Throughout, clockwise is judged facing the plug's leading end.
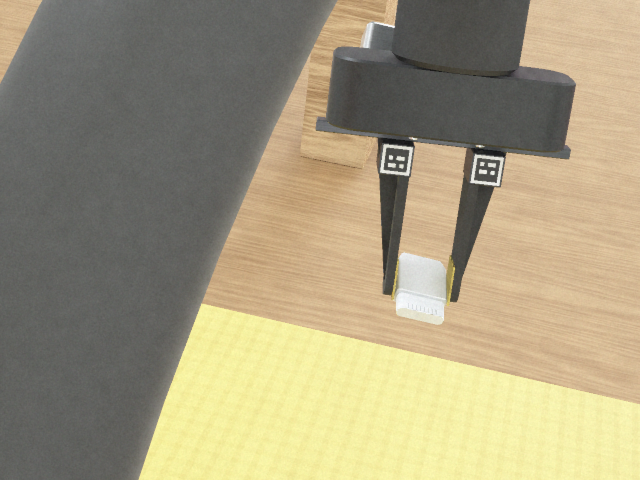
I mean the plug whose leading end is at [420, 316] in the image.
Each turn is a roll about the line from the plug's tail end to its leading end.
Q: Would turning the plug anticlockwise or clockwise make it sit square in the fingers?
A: Anticlockwise

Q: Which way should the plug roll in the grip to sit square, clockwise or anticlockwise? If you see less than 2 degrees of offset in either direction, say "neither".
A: Anticlockwise
